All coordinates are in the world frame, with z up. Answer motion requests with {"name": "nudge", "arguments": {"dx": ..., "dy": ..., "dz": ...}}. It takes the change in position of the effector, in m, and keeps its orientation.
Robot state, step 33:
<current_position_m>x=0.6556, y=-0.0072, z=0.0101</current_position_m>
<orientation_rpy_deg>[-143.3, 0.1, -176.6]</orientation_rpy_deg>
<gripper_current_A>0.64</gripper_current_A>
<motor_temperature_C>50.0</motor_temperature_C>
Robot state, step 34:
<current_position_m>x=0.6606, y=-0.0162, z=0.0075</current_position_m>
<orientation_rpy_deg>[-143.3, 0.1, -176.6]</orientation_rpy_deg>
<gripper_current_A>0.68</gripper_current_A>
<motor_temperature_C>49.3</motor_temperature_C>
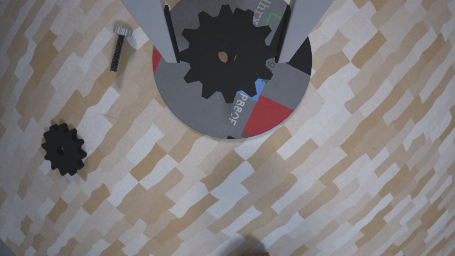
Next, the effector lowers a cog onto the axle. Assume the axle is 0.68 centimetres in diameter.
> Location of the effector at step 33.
x=0.6556, y=-0.0072, z=0.0101
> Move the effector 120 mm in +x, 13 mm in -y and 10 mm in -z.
{"name": "nudge", "arguments": {"dx": 0.1200, "dy": -0.0130, "dz": -0.0100}}
